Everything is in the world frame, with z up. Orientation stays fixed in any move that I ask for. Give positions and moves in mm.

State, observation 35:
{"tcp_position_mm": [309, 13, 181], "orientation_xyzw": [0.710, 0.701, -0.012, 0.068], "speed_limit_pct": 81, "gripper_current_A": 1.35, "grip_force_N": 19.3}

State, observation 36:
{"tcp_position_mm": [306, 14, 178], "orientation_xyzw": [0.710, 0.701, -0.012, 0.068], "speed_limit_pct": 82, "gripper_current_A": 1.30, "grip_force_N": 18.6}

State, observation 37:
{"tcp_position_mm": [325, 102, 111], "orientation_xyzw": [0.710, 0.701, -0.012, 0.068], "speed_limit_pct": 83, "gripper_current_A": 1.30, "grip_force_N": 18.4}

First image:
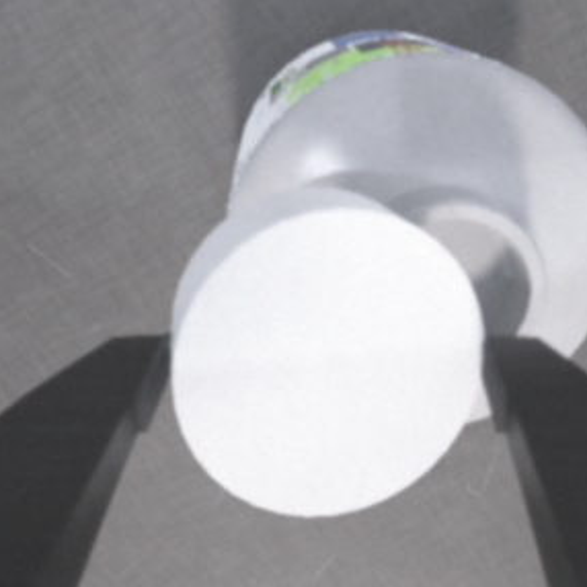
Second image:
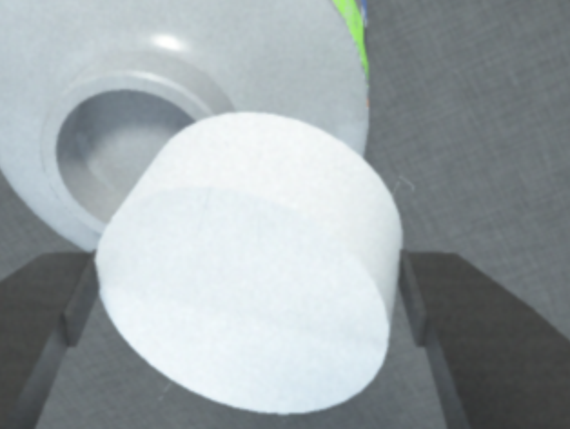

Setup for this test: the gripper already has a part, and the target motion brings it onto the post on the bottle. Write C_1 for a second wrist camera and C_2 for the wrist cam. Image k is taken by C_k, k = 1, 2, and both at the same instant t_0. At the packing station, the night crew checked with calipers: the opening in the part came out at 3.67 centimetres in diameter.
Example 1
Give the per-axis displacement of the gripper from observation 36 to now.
[19, 88, -67]
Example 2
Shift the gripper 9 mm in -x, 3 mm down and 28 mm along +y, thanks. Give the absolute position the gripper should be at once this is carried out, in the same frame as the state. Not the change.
[316, 130, 108]
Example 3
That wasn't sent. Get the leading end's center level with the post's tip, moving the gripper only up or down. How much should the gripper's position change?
[0, 0, -11]
